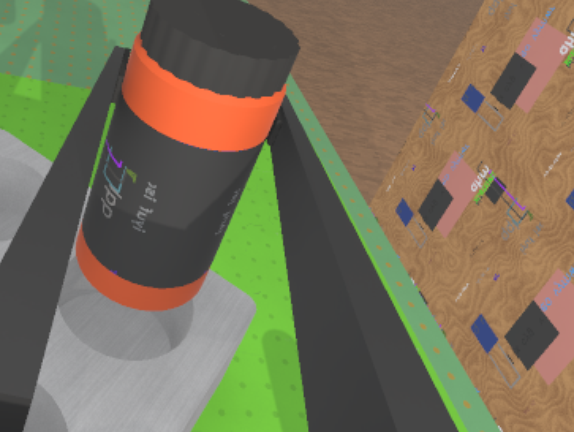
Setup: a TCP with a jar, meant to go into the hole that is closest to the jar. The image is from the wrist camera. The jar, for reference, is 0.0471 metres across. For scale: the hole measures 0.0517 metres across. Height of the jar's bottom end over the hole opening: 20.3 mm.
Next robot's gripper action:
It's lined up and straight, so push it straight in.
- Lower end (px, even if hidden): (140, 258)
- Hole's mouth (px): (127, 296)
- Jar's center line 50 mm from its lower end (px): (181, 145)
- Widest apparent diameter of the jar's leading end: 122 px
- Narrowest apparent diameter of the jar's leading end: 90 px
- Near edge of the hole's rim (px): (105, 355)
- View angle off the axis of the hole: 42 degrees
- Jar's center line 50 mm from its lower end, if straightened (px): (181, 145)
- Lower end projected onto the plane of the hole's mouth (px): (126, 297)
